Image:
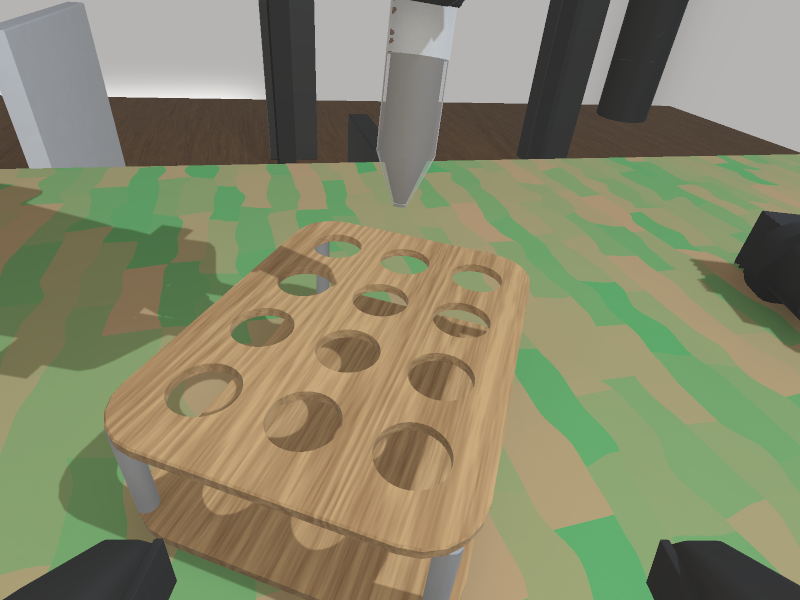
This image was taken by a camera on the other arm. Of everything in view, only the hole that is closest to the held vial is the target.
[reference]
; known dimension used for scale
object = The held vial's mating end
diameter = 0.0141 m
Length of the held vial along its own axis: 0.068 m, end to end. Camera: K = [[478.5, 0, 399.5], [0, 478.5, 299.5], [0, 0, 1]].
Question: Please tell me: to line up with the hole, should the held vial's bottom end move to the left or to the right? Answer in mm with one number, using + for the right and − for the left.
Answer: -3.2

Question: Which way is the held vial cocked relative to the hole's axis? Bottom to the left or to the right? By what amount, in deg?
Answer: 2 deg left

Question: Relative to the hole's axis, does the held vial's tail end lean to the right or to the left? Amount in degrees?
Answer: 2 deg right

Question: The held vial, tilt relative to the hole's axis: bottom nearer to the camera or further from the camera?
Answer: nearer

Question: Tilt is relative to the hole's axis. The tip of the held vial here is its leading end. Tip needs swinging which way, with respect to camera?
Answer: Away from the camera.

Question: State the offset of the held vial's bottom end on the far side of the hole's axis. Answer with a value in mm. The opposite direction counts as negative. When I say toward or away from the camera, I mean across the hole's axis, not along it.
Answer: 1.7

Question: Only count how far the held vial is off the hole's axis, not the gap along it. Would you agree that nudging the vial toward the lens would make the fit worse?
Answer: No
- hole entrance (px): (380, 299)
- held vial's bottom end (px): (399, 205)
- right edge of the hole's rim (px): (408, 301)
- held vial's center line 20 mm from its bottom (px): (409, 121)
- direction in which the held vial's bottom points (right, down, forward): [-0.12, 0.91, 0.40]
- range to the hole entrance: 13.4 cm
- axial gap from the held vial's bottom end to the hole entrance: 27.7 mm
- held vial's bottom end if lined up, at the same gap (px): (386, 207)
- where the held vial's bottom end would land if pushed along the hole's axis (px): (392, 296)
